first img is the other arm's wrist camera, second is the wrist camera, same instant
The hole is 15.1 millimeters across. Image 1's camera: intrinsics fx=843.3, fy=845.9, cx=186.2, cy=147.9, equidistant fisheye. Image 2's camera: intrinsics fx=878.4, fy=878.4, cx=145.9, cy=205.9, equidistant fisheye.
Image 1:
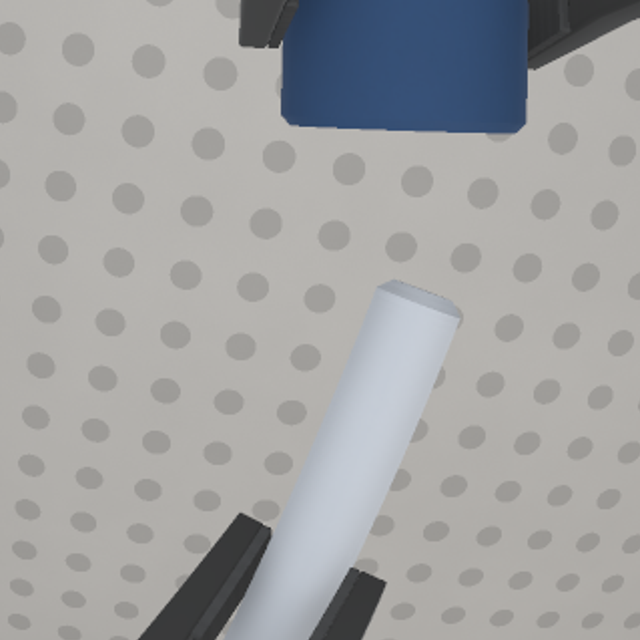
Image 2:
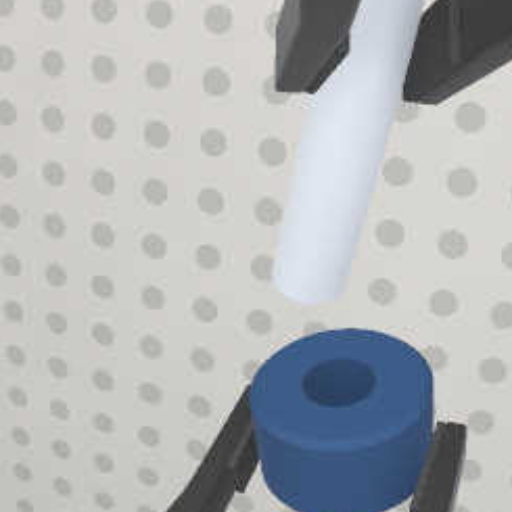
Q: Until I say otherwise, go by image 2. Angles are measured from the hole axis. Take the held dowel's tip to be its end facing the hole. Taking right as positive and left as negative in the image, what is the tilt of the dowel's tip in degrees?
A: -16°

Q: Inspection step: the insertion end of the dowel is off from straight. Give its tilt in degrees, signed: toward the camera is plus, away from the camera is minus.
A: -13°

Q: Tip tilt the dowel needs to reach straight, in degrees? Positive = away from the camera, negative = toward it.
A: -13°

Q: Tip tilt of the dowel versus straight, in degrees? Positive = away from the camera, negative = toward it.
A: +13°

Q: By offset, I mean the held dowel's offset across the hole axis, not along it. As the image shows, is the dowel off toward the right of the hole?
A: No

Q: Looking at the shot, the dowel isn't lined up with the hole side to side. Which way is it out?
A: Left

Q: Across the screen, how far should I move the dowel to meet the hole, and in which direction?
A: 4.1 mm to the right
